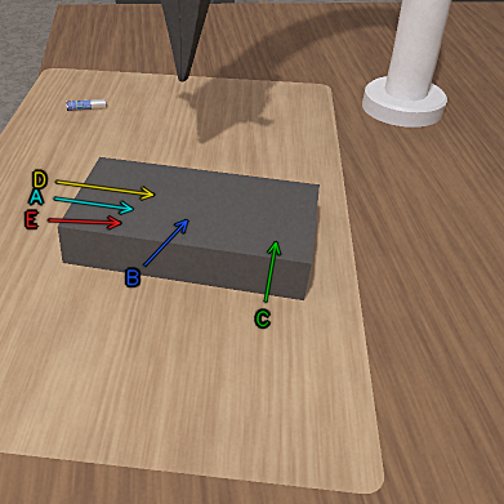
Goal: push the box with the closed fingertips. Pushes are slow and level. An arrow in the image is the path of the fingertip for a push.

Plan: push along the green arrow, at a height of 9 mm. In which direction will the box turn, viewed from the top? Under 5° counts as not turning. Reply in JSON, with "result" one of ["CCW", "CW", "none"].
{"result": "CCW"}
